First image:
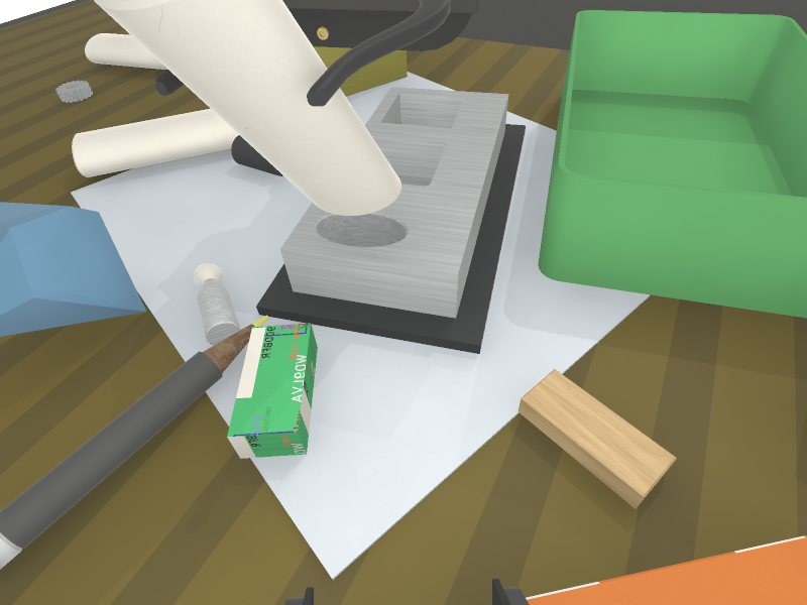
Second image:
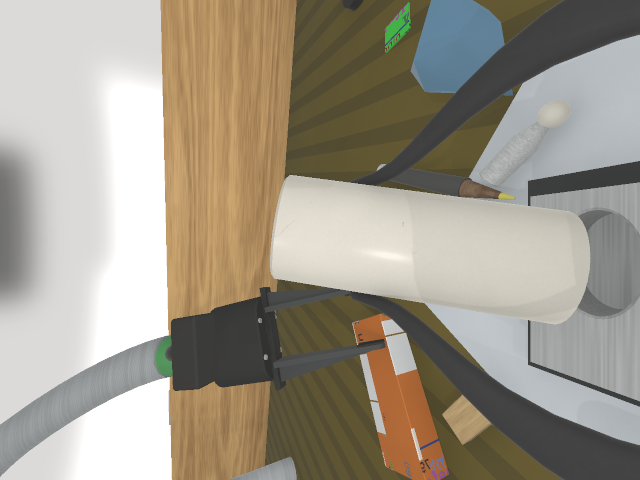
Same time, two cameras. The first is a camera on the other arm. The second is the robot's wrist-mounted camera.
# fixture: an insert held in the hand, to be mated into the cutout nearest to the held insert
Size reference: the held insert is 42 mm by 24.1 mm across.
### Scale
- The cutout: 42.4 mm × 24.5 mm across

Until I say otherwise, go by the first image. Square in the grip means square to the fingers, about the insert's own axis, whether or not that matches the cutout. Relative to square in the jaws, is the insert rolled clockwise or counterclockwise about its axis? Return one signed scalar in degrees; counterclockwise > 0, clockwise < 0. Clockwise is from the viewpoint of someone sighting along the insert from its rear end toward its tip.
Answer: 2.3
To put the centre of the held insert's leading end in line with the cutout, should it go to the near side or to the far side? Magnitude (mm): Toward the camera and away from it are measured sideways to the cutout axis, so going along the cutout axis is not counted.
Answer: 2.8 mm to the far side
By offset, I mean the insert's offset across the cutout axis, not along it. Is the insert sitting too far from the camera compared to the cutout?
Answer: No
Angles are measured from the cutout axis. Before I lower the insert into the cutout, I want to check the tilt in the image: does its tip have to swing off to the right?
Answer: No
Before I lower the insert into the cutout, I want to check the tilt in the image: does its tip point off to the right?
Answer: Yes
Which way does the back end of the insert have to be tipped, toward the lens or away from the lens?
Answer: Away from the lens
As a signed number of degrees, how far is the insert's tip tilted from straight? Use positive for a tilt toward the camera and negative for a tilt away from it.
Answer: -25.4°
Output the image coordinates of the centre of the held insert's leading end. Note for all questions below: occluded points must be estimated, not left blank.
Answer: (355, 190)
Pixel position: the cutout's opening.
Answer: (360, 227)
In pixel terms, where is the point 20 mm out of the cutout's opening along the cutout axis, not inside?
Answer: (355, 189)
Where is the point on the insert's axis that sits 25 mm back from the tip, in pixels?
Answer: (327, 158)
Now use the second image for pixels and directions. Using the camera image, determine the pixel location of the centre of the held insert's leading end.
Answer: (560, 267)
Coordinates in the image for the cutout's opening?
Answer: (594, 263)
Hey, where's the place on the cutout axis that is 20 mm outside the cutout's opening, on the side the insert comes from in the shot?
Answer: (571, 265)
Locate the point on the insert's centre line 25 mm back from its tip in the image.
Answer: (490, 257)
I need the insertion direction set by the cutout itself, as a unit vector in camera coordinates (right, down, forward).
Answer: [0.90, 0.00, 0.44]
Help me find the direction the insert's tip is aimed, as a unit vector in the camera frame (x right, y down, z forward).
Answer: [0.99, 0.15, -0.08]
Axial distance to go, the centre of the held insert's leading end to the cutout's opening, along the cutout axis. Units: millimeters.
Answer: 21.4 mm
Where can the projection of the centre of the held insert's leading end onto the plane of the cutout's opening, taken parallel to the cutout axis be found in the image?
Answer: (585, 265)
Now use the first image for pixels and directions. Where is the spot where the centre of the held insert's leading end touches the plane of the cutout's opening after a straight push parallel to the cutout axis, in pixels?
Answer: (361, 231)
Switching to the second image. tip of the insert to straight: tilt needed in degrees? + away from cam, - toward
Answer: +28.4°
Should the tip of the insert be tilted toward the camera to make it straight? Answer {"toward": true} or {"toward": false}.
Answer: {"toward": false}
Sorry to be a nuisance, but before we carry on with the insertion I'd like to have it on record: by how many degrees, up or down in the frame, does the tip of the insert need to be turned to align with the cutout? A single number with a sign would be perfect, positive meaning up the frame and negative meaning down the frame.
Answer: +14.7°
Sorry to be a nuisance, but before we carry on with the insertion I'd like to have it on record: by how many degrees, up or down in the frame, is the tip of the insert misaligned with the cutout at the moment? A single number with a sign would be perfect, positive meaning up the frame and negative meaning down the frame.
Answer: -14.7°
